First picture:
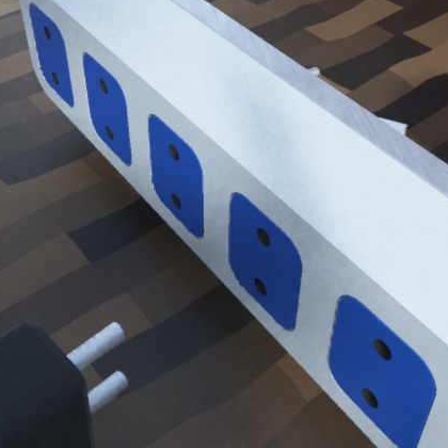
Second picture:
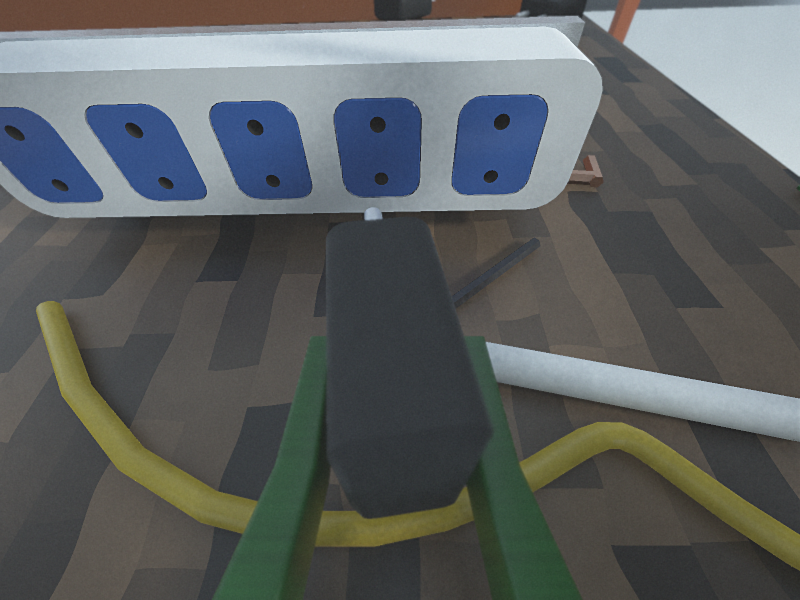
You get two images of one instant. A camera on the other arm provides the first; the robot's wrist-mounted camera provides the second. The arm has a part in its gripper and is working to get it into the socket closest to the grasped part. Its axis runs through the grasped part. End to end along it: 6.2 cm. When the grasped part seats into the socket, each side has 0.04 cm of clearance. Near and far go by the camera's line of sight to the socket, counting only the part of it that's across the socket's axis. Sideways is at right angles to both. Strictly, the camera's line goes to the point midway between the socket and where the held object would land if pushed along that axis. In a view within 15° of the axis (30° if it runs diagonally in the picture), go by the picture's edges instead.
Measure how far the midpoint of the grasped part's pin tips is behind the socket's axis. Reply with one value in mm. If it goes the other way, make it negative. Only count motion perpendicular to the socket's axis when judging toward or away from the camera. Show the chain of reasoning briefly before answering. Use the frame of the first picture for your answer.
The first picture: tip at (121, 354), socket at (261, 262)
The second picture: tip at (374, 242), socket at (379, 153)
Let g be the gap along the axis, d the offset away from the first picture's camera, and s the offset downward in the first picture
s ≈ 1.7 mm
In the first picture it looks 38.3 mm out along the axis: 0.9 g + 0.44 d = 38.3
In the second picture it looks 22.5 mm out along the axis: 0.47 g + 0.8 d + 0.37 s = 22.5
Solving: g = 41.0 mm, d = 3.3 mm
Answer: 3.3

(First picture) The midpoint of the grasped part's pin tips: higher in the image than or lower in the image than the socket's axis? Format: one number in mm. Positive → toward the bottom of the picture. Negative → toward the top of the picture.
1.7

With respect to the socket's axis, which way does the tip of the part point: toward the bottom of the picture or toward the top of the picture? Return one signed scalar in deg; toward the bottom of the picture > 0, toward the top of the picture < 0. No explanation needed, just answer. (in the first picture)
-6

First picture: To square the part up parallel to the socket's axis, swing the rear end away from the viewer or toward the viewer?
Away

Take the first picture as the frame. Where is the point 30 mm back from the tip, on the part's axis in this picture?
(7, 440)

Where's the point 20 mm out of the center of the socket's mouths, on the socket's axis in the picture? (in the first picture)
(197, 301)

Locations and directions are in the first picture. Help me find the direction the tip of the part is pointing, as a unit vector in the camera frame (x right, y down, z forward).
[0.72, -0.42, 0.55]

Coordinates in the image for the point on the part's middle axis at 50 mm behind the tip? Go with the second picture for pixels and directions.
(400, 418)

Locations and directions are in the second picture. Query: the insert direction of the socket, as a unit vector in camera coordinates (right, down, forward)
[0.00, -0.78, 0.62]

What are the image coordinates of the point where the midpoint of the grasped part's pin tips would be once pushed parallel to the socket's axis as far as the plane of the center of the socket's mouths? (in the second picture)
(379, 163)

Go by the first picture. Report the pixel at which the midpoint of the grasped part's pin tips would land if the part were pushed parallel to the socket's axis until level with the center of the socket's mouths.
(260, 271)
